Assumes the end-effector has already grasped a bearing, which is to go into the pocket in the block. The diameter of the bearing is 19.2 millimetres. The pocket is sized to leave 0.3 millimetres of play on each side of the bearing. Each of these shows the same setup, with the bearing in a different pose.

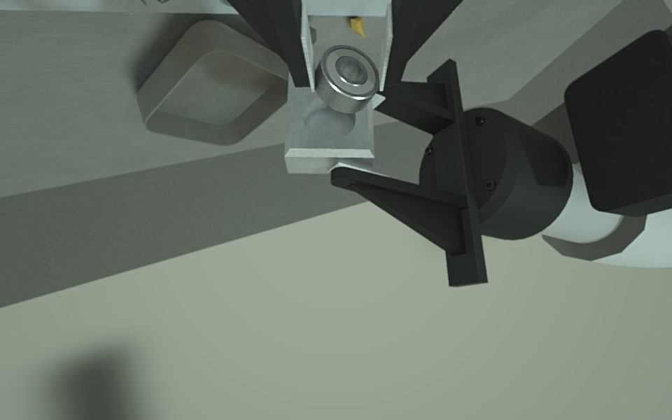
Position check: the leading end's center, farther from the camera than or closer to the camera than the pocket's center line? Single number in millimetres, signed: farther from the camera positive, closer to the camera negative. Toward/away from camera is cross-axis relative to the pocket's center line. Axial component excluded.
-3
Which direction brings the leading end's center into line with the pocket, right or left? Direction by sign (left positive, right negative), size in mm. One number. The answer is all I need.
4
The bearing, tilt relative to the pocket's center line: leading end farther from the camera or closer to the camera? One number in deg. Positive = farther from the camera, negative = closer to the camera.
-2
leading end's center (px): (342, 86)
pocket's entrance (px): (329, 117)
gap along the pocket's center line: 21 mm

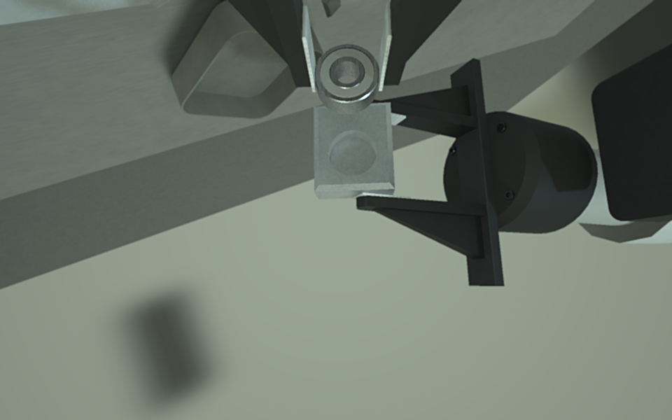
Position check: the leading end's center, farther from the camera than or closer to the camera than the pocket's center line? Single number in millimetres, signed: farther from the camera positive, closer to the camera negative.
9
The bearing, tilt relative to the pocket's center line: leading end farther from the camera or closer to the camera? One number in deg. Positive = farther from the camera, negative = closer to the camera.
0
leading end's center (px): (347, 86)
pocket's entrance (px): (352, 152)
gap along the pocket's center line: 36 mm

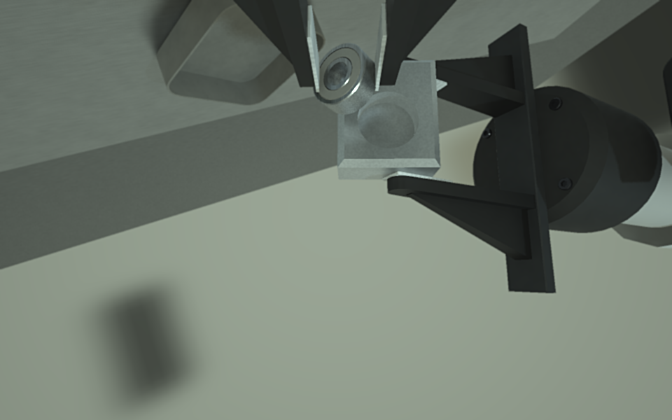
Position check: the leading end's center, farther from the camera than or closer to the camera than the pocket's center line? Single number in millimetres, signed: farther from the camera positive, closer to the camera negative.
8
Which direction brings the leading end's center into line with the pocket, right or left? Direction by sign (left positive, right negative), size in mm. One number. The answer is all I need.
-13
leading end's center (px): (351, 85)
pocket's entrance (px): (388, 119)
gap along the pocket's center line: 5 mm

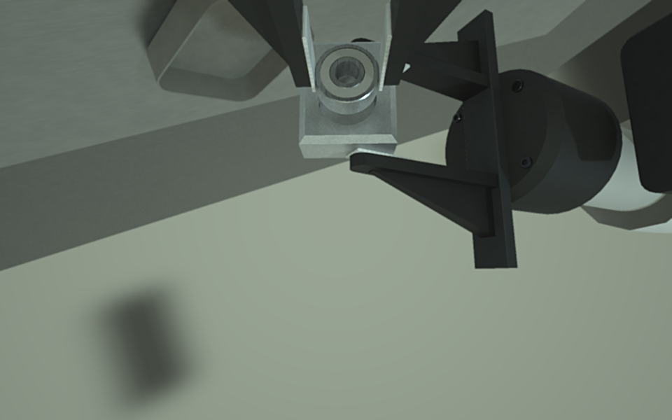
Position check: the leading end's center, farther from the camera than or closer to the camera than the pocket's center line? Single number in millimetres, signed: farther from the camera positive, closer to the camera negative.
0
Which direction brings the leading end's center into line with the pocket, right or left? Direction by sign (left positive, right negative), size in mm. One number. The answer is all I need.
0
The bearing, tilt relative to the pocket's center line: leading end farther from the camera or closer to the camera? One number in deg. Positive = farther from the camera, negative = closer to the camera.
0
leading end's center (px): (347, 86)
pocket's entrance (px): (347, 97)
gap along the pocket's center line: 7 mm

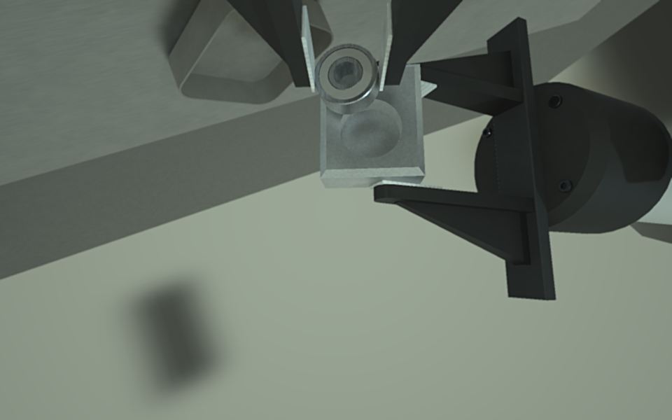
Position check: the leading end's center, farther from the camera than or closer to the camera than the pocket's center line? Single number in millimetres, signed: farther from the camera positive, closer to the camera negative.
13
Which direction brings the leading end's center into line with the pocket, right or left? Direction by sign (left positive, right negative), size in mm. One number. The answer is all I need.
-6
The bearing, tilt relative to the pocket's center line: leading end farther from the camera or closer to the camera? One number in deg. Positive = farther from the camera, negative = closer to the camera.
2
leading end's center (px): (349, 85)
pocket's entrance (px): (370, 127)
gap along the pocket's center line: 3 mm

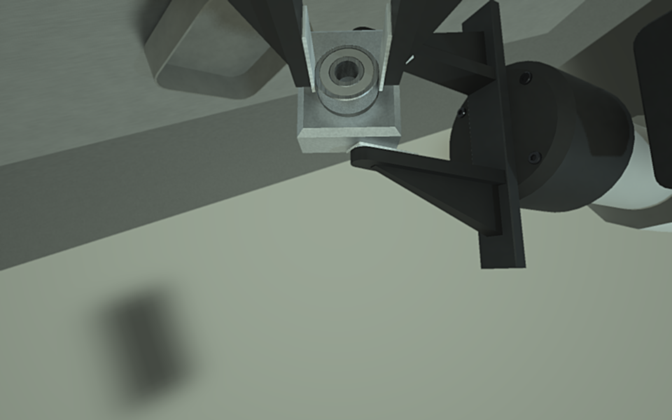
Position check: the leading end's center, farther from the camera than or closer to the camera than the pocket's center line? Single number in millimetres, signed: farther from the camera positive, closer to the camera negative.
0
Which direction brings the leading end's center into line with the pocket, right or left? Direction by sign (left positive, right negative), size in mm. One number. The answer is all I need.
0
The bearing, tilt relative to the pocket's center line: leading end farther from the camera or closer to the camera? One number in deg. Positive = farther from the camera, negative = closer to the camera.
-4
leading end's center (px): (348, 86)
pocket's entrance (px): (348, 88)
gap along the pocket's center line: 1 mm

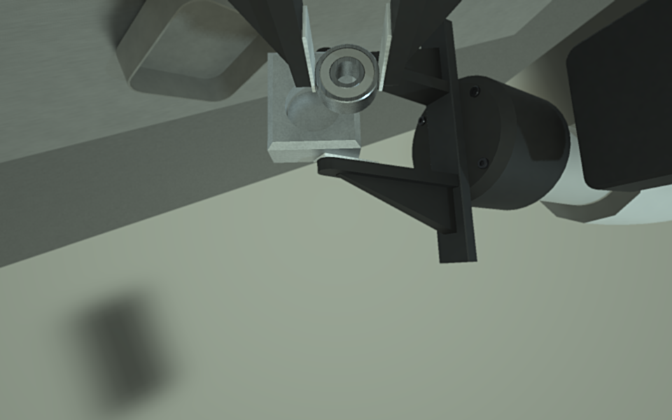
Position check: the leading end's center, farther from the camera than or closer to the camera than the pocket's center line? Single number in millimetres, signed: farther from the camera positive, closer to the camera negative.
0
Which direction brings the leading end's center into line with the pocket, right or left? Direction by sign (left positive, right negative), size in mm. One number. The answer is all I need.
11
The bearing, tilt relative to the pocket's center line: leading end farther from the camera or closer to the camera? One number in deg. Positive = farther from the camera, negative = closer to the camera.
0
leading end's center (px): (347, 86)
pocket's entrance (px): (312, 105)
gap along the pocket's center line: 14 mm
